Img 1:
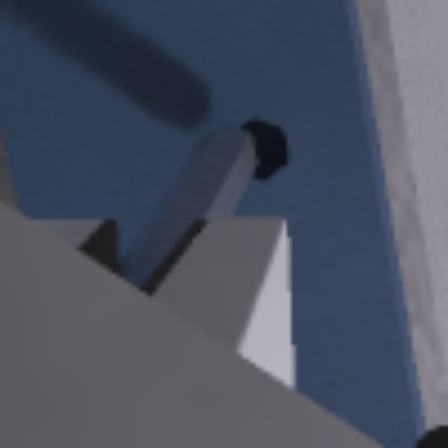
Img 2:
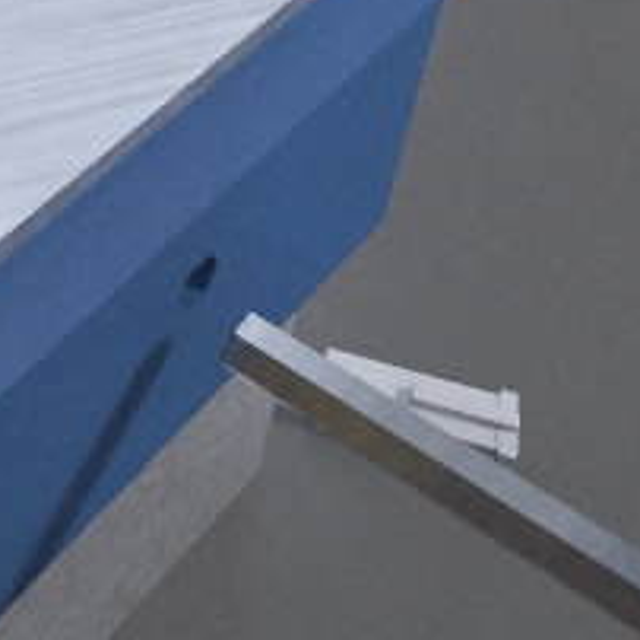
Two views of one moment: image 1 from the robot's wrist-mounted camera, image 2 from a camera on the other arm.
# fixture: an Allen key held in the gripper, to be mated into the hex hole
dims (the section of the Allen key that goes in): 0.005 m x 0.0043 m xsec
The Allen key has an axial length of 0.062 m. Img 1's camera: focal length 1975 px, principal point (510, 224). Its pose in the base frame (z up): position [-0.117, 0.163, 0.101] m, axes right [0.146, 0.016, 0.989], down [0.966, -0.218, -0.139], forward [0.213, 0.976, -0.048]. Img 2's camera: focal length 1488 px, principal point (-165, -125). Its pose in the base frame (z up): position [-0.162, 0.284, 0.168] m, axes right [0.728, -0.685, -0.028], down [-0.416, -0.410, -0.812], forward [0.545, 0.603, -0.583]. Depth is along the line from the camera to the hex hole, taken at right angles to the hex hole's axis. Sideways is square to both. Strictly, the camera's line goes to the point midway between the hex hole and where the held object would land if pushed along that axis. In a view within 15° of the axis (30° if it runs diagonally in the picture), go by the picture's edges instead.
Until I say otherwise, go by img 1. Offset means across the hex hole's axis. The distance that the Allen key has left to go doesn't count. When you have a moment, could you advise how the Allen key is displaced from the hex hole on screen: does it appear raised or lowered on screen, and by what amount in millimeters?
Raised, 0.7 mm

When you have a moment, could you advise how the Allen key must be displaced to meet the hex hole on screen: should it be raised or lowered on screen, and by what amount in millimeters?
Lowered, 0.7 mm

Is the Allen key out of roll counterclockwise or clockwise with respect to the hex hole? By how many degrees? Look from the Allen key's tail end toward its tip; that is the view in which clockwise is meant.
0°

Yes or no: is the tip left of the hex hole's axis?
Yes

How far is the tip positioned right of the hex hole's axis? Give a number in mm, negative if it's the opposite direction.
-1.8

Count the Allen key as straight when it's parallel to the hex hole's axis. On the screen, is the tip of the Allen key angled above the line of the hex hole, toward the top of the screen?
Yes

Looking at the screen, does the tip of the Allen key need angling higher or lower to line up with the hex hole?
Lower

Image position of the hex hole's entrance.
(258, 149)

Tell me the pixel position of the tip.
(228, 151)

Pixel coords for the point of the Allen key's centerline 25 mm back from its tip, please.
(176, 241)

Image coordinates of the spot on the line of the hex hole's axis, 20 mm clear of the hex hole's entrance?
(219, 200)

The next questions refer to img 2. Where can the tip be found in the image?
(235, 338)

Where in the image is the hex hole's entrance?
(197, 283)

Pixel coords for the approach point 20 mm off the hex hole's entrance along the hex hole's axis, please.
(436, 448)

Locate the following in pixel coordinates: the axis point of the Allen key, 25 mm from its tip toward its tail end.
(566, 546)

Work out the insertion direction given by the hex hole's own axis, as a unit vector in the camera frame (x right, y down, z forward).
[-0.68, -0.41, 0.60]

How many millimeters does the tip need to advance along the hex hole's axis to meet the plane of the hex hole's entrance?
4.4 mm

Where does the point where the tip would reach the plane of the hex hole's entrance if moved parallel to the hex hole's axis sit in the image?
(187, 304)

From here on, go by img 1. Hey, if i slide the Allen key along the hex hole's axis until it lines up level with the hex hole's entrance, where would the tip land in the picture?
(236, 141)

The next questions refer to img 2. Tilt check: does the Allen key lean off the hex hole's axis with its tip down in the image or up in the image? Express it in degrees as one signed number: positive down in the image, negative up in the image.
+3

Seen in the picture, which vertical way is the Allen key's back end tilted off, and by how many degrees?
Up, 3°
